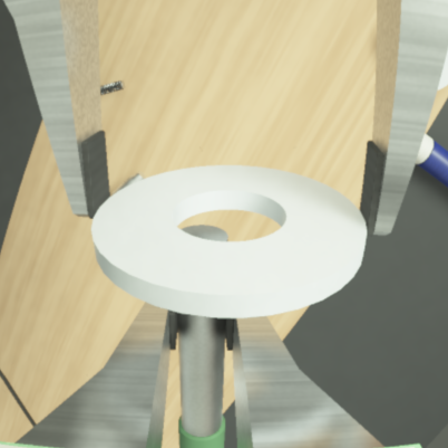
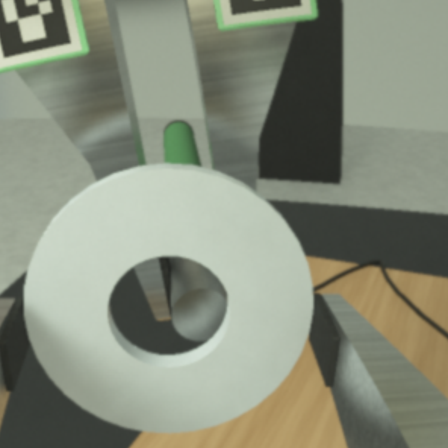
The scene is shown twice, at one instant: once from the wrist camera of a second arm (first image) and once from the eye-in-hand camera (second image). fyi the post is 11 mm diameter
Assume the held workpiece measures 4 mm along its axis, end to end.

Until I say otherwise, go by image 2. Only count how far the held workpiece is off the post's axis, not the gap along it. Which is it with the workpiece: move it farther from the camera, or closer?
Move it farther from the camera, 4.5 mm.
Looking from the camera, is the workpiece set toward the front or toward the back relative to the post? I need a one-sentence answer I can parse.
It is set toward the front.
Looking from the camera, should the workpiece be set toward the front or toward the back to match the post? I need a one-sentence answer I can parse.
It should be set toward the back.
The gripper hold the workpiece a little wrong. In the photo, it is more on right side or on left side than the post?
Left side
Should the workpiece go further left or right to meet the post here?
right
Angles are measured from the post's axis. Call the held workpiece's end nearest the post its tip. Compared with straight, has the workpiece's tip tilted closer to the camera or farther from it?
Farther from the camera.
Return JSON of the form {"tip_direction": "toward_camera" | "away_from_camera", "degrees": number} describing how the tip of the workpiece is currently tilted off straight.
{"tip_direction": "away_from_camera", "degrees": 2}
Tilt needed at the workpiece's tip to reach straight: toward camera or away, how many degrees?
Toward, 2°
